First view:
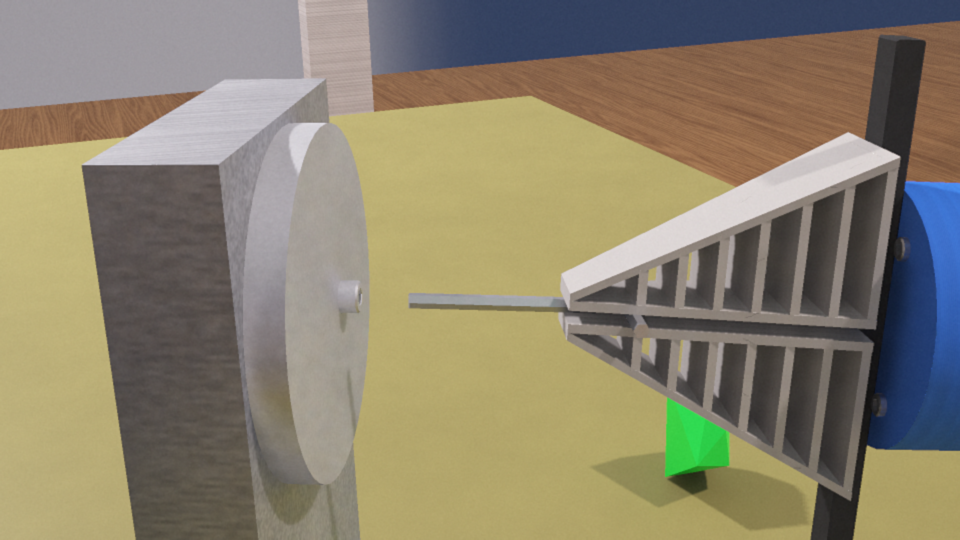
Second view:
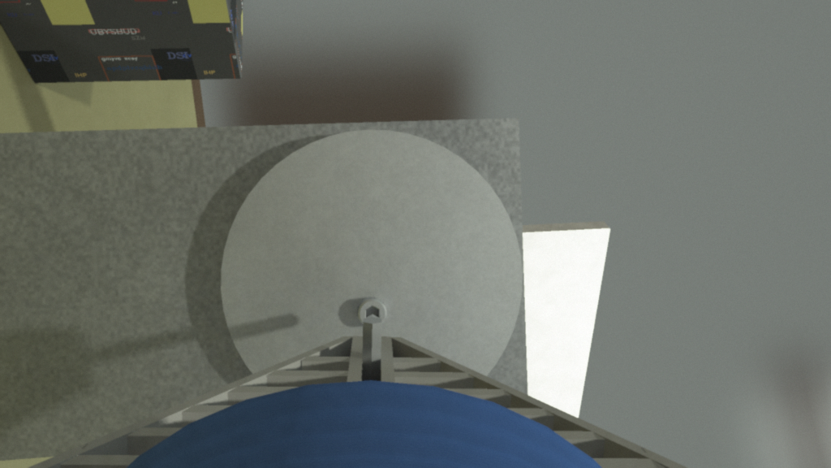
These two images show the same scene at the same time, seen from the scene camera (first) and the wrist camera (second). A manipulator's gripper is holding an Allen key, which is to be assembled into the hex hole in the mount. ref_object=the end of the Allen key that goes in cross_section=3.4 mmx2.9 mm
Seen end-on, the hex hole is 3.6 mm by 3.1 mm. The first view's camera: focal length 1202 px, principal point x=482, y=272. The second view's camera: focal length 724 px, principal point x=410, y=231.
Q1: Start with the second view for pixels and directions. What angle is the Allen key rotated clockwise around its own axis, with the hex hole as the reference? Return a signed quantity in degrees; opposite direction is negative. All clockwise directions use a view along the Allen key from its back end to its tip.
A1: +3
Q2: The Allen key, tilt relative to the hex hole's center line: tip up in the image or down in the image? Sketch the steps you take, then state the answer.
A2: Tip at x=372, y=321
30 mm back along its center line: x=371, y=375
If it were straight, that would be at x=383, y=348
The difference has a component of 26.9 px down in the image
At about 5.45 px/mm, that's 26.9 / 5.45 = 4.9 mm
Its back end leans asin(4.9 / 30) = 9° that way, so its tip points up in the image
Answer: up
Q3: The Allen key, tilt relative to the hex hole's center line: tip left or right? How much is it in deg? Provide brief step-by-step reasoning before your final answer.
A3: Tip at x=372, y=321
30 mm back along its center line: x=371, y=375
If it were straight, that would be at x=383, y=348
The difference has a component of 12.2 px left
At about 5.48 px/mm, that's 12.2 / 5.48 = 2.2 mm
Its back end leans asin(2.2 / 30) = 4° that way, so its tip points right
Answer: right, 4°
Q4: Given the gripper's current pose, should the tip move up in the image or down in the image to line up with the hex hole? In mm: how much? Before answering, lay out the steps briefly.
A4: Tip at x=372, y=321, hex hole at x=372, y=313
Gap along the axis ≈ 10.2 mm
Pushed straight in, it lands at x=369, y=313
Its miss has a component of 0.1 px down in the image
Scale that way ≈ 4.2 px/mm
Offset = 0.1 / 4.2 = 0.0 mm
Answer: 0.0 mm
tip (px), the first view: x=408, y=300
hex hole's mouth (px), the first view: x=360, y=296
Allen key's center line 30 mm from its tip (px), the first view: x=550, y=304
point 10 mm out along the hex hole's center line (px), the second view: x=375, y=320
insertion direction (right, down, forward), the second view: [-0.12, -0.05, 0.99]
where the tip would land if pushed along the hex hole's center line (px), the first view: x=360, y=300
